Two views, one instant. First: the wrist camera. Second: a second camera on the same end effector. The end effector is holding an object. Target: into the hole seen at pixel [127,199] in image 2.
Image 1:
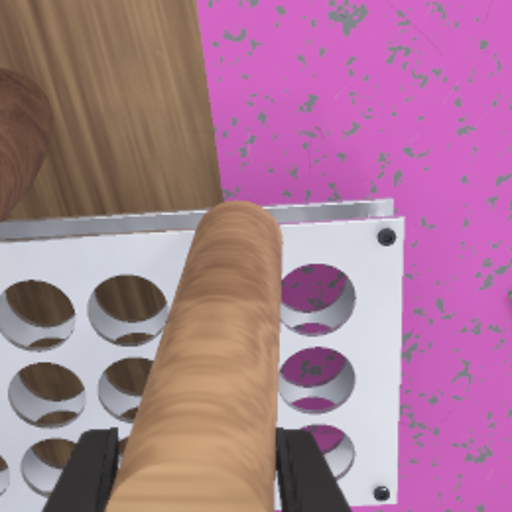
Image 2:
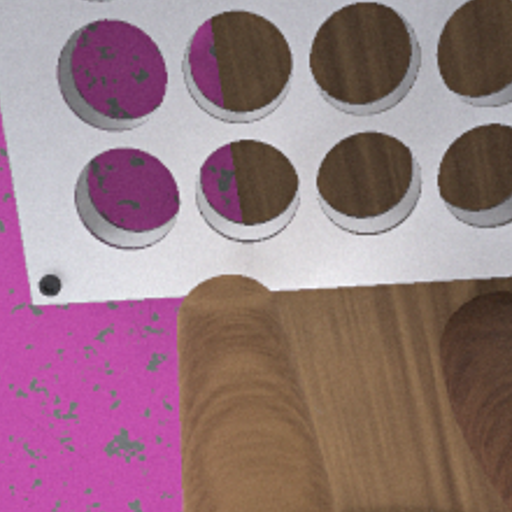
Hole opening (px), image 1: (315, 300)
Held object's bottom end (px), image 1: (238, 242)
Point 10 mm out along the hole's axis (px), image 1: (319, 316)
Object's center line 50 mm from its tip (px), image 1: (224, 321)
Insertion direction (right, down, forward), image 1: [0.00, -0.36, 0.93]
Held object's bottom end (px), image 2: (229, 323)
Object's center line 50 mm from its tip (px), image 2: (246, 428)
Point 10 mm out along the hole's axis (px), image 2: (121, 210)
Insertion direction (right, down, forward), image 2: [0.00, -0.36, 0.93]
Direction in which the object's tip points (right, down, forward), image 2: [-0.11, -0.40, 0.91]
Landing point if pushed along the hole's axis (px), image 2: (232, 301)
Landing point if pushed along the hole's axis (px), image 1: (236, 222)
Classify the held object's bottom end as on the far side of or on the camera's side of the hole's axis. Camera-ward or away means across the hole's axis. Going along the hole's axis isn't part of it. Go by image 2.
Far side
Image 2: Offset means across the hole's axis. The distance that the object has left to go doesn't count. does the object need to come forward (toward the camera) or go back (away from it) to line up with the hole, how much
forward, 16.7 mm
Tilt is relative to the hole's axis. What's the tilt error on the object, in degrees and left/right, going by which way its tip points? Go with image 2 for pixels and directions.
7° left
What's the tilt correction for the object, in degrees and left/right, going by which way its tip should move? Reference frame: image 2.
7° right
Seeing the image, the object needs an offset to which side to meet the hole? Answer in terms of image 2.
The left
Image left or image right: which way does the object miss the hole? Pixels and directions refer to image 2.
Image right
